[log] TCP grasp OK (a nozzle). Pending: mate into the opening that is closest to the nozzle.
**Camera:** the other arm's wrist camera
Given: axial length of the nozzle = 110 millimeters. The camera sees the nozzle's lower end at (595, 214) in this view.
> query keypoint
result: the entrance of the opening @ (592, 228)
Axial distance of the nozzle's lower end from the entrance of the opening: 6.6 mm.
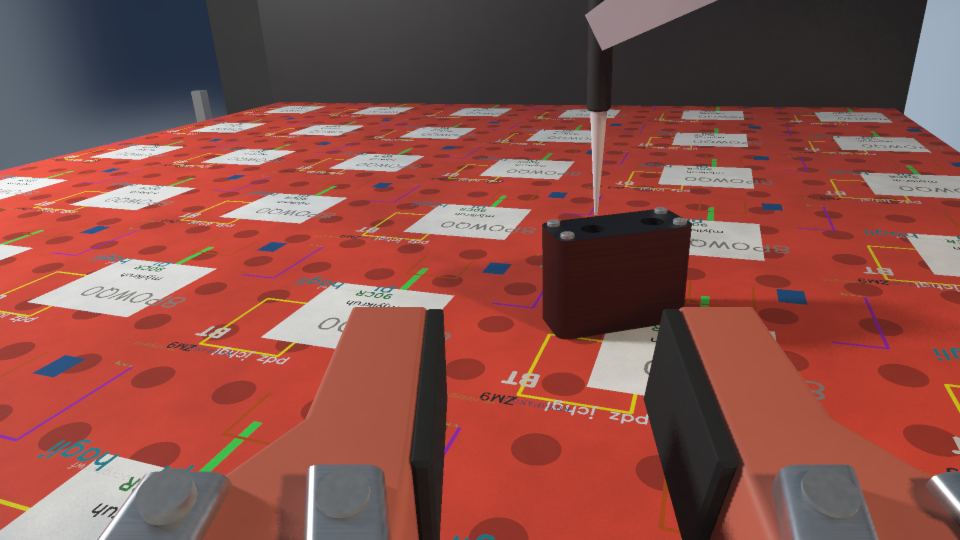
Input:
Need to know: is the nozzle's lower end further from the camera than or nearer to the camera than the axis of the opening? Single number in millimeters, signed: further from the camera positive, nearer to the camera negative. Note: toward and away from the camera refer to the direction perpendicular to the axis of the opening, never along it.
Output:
1.1
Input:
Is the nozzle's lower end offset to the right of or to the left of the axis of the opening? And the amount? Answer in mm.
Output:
1.4 mm right
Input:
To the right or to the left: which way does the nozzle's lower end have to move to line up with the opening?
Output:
left
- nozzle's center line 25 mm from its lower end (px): (597, 162)
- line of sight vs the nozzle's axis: 72°
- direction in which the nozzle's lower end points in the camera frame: [0.04, 0.92, 0.38]
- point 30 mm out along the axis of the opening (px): (594, 166)
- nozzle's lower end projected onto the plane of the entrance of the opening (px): (595, 228)
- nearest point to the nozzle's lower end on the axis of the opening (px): (592, 215)
